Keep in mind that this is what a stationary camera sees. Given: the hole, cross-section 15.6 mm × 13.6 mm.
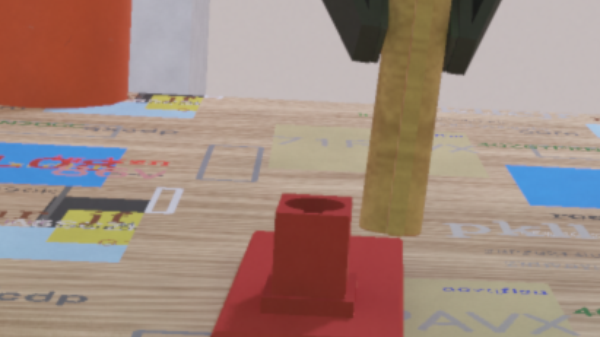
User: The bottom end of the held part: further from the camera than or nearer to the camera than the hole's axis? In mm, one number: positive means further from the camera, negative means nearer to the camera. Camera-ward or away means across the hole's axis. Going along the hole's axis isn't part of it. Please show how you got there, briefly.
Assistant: Lower end at [389, 231], hole at [315, 204]
Gap along the axis ≈ 3.7 mm
Pushed straight in, it lands at [388, 249]
Its miss has a component of 41.2 px nearer to the camera
Scale that way ≈ 1.1 px/mm
Offset = 41.2 / 1.1 = 37.5 mm
Final answer: -37.5
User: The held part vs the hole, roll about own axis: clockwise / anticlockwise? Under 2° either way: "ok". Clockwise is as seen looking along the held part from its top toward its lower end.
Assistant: anticlockwise
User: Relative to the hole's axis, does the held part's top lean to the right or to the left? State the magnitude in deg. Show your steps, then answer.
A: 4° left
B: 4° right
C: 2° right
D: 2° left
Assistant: Lower end at [389, 231]
30 mm back along its center line: [409, 82]
If it were straight, that would be at [398, 82]
The difference has a component of 11.3 px to the right
At about 5.04 px/mm, that's 11.3 / 5.04 = 2.2 mm
Its top leans asin(2.2 / 30) = 4° that way, so its lower end points to the left
Final answer: B
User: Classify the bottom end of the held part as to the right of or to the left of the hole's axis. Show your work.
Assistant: Lower end at [389, 231], hole at [315, 204]
Gap along the axis ≈ 3.7 mm
Pushed straight in, it lands at [388, 249]
Its miss has a component of 75.5 px to the right
Scale that way ≈ 4.73 px/mm
Offset = 75.5 / 4.73 = 16.0 mm
Final answer: right
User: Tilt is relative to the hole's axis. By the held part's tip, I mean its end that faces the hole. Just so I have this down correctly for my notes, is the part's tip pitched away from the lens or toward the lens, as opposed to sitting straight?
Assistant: Toward
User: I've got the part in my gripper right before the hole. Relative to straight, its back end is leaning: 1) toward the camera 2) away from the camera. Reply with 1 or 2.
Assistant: 2
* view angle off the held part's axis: 83°
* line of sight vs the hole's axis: 77°
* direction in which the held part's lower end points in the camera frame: [-0.13, 0.99, 0.00]
